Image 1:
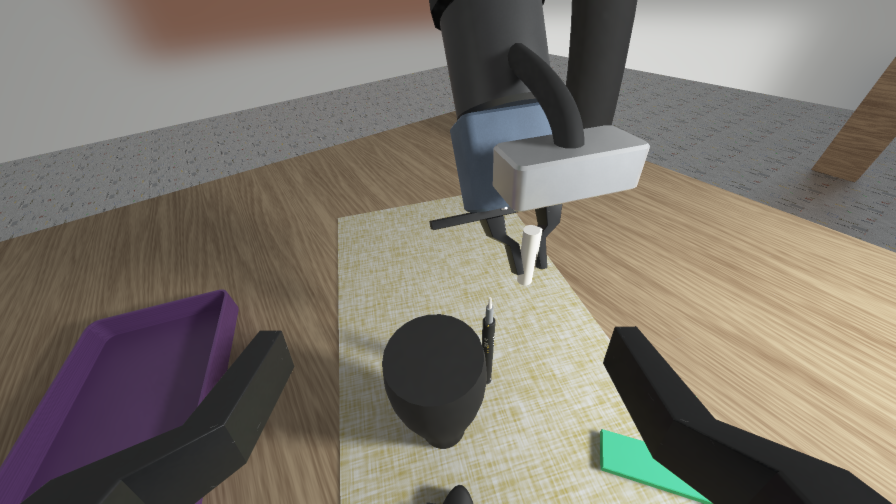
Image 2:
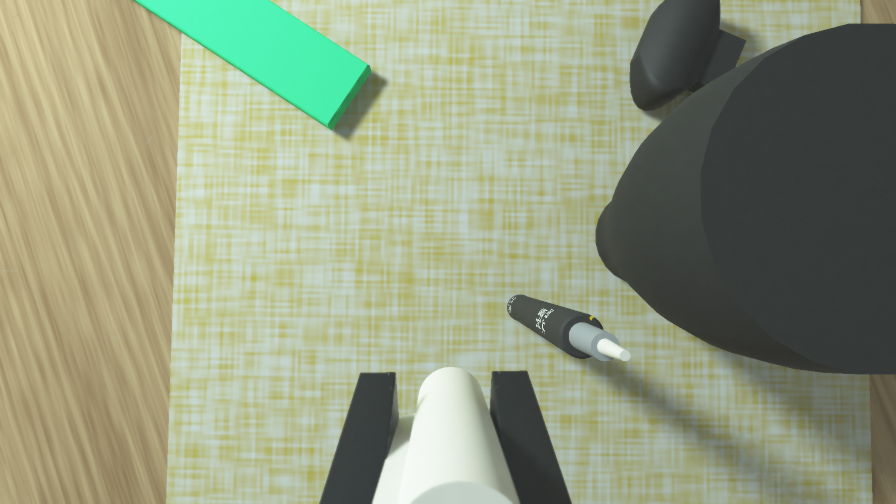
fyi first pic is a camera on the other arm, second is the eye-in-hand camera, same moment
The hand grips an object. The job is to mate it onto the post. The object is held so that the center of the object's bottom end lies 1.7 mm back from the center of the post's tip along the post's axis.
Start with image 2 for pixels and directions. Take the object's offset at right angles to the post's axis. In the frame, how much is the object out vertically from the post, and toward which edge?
6.9 mm, toward the bottom edge
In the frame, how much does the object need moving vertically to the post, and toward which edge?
6.9 mm, toward the top edge
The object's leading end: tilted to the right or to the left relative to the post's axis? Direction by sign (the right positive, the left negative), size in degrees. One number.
0
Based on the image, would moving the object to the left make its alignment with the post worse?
Yes
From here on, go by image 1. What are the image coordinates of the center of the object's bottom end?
x=524, y=280
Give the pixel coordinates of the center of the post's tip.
x=490, y=297
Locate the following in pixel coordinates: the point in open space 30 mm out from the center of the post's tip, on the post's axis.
x=491, y=268
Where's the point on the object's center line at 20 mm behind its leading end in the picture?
x=527, y=261
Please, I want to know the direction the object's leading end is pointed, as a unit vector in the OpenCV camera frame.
[0.05, 0.75, 0.66]
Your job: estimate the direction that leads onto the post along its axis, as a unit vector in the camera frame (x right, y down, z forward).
[0.05, 0.75, 0.66]
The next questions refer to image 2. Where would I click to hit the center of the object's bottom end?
x=450, y=399
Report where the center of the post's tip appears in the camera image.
x=624, y=355
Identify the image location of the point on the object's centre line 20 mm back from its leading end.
x=453, y=437
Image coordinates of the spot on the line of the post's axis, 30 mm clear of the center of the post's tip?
x=717, y=398
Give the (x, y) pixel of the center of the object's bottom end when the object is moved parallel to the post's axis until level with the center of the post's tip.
x=450, y=396
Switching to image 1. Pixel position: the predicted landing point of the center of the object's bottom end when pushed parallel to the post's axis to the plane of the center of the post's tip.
x=523, y=281
